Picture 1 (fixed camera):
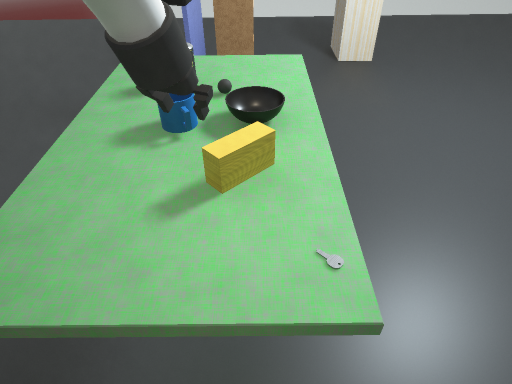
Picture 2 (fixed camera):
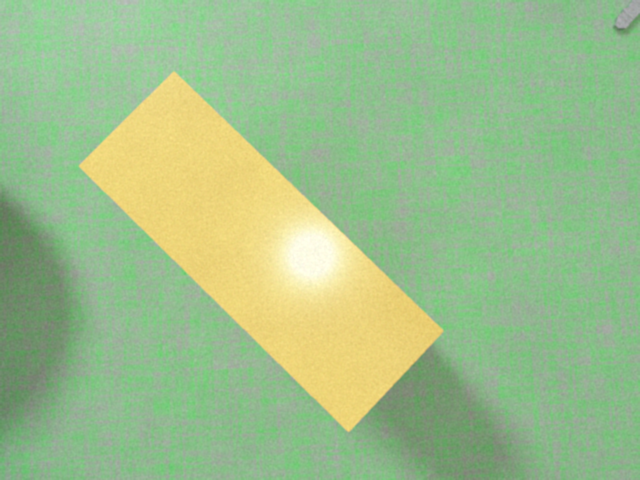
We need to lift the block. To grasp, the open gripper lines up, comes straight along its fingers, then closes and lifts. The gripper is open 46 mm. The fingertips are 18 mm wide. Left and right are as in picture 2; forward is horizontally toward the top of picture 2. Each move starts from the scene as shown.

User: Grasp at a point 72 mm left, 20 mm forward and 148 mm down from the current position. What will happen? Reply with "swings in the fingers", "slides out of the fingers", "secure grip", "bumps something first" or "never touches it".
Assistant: slides out of the fingers

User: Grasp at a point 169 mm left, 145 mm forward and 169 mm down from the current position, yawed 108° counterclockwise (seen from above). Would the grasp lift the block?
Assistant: No

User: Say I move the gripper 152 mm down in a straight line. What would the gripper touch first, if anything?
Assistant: Nothing

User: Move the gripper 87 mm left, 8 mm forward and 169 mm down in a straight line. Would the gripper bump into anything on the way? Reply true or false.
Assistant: true

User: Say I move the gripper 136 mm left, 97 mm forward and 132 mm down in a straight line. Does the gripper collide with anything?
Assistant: Yes.
